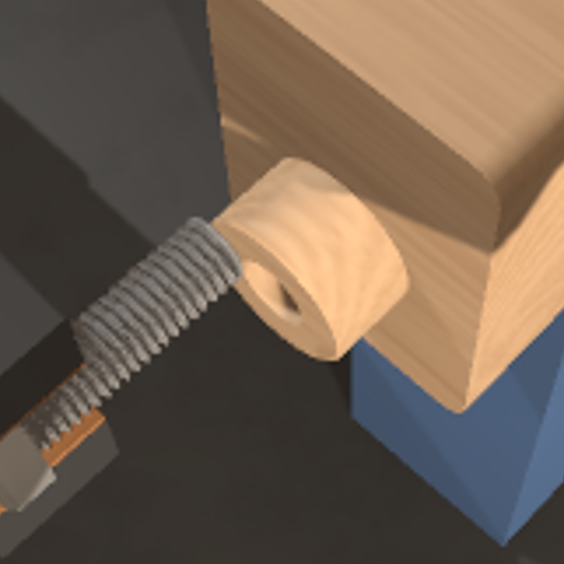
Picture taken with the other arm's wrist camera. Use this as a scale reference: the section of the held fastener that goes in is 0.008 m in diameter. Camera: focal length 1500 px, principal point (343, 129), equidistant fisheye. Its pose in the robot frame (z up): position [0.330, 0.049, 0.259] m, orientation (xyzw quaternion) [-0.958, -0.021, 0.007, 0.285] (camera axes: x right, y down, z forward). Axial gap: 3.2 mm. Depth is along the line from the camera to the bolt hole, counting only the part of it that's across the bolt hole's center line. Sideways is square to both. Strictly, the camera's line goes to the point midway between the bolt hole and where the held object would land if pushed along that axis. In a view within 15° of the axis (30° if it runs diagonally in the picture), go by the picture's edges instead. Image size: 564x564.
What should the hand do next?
Shift the held fastener 7.1 mm down in the image and 7.4 mm away from the camera. Then guide it straight in.

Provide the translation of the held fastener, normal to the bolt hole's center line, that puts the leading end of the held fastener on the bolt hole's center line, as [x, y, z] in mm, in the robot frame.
[2.8, -2.4, -9.5]

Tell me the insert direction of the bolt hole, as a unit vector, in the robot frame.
[0.66, 0.75, 0.00]

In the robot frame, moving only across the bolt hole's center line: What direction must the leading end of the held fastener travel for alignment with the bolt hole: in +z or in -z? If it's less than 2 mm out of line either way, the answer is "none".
-z

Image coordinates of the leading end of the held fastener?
(218, 246)

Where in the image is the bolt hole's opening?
(272, 293)

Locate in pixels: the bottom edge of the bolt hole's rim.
(300, 324)

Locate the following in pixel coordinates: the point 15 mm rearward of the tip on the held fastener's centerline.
(105, 346)

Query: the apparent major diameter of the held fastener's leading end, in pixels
78 px

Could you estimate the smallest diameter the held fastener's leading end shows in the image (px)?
22 px

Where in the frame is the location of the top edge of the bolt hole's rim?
(243, 261)

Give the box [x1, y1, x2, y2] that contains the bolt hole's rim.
[242, 260, 302, 325]

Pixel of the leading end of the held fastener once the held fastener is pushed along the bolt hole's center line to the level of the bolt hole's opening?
(241, 225)
